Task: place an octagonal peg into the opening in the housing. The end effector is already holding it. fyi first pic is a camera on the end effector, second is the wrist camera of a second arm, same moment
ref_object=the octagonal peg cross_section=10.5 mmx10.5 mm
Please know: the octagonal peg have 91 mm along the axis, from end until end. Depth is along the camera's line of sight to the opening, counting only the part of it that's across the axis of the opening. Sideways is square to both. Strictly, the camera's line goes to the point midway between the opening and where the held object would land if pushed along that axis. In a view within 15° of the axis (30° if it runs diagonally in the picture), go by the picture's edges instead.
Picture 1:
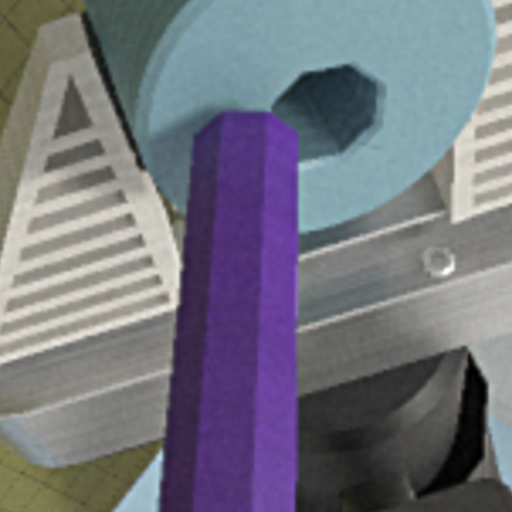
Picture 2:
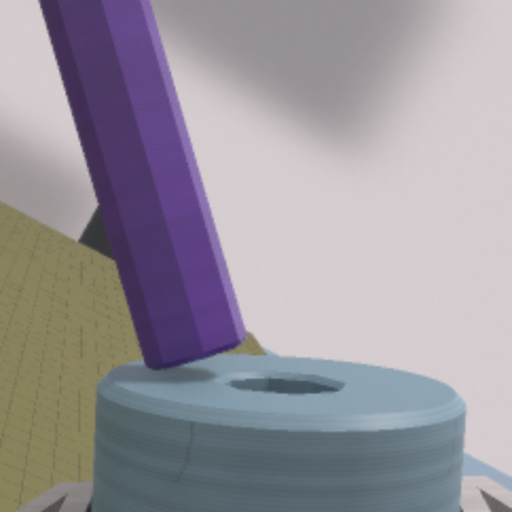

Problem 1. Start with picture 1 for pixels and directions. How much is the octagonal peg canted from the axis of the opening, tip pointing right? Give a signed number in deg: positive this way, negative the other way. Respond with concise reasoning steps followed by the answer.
Tip at [247, 145]
30 mm back along its center line: [234, 381]
If it were straight, that would be at [350, 362]
The difference has a component of 110.4 px left
At about 11.74 px/mm, that's 110.4 / 11.74 = 9.4 mm
Its tail end leans asin(9.4 / 30) = 18° that way, so its tip points right
Answer: 18

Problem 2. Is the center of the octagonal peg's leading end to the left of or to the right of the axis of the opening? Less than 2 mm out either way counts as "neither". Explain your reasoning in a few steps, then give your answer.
Tip at [247, 145], opening at [325, 118]
Gap along the axis ≈ 1.9 mm
Pushed straight in, it lands at [241, 134]
Its miss has a component of 81.4 px left
Scale that way ≈ 9.81 px/mm
Offset = 81.4 / 9.81 = 8.3 mm
Answer: Left
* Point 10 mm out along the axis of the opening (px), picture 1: [359, 179]
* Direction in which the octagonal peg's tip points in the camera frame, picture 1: [0.09, -0.76, 0.65]
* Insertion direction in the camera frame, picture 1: [-0.23, -0.70, 0.67]
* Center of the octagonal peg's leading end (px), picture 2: [198, 357]
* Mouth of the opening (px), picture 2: [280, 381]
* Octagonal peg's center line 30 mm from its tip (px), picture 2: [120, 86]
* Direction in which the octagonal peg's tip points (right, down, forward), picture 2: [0.28, 0.96, 0.01]
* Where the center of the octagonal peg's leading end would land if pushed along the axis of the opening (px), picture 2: [198, 374]

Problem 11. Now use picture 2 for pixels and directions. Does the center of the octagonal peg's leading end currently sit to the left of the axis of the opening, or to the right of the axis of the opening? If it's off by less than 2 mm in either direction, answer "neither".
Left
